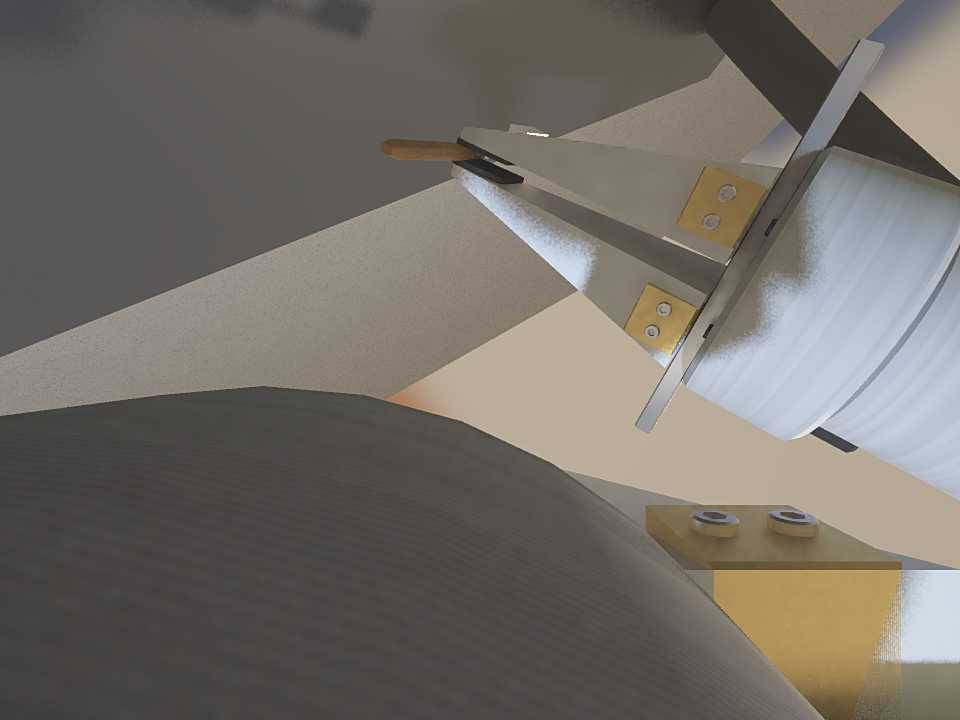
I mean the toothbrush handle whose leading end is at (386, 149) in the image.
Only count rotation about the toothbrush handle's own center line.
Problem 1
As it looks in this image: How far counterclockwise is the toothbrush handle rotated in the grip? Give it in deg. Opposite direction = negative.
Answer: -5
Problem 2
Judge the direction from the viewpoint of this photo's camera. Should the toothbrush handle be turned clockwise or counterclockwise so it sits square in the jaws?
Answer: Counterclockwise
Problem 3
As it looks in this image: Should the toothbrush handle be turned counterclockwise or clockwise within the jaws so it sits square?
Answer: Counterclockwise
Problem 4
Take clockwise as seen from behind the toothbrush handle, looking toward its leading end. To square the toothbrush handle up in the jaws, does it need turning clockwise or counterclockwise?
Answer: Clockwise
